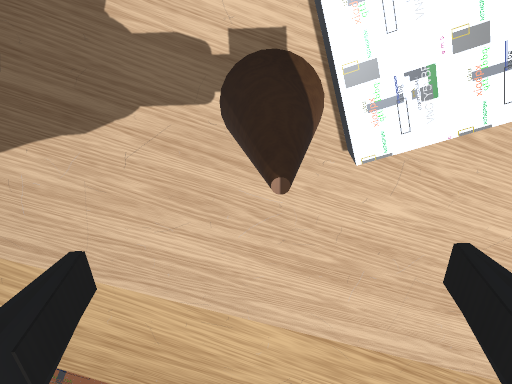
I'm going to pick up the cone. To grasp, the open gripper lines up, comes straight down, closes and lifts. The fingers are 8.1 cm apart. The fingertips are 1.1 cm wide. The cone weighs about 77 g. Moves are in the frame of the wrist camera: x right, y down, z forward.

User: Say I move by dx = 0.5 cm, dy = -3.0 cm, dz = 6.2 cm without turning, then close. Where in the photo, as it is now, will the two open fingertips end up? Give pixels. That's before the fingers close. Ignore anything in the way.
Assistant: (174, 161) and (377, 155)

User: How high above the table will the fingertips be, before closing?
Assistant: 8.6 cm

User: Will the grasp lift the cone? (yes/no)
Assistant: yes

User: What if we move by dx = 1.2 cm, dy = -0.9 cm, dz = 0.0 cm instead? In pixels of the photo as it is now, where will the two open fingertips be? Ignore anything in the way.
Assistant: (144, 232) and (502, 224)

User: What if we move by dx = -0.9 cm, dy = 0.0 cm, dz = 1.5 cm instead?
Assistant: (82, 258) and (384, 252)
